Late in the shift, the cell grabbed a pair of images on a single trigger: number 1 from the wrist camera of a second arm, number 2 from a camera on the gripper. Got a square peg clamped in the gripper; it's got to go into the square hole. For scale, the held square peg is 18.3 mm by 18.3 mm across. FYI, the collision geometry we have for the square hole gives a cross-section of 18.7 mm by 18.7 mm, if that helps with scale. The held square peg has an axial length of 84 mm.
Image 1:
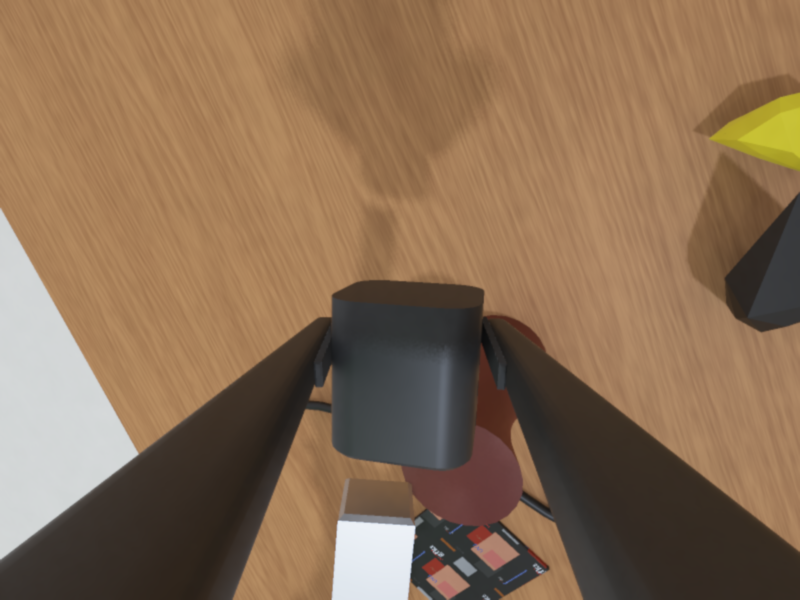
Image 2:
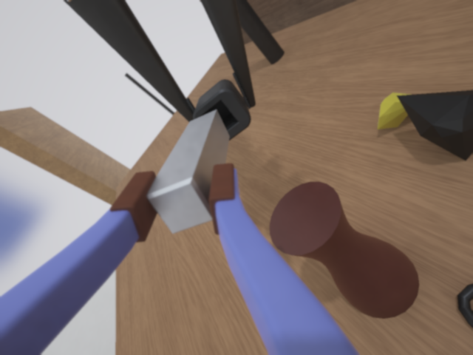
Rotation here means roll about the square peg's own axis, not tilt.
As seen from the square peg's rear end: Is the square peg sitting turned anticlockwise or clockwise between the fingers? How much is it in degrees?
18.4 degrees anticlockwise
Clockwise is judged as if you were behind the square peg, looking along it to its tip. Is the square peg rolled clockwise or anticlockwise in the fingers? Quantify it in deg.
18.4 degrees anticlockwise
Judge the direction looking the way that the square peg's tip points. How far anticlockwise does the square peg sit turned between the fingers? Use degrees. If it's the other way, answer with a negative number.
18.4
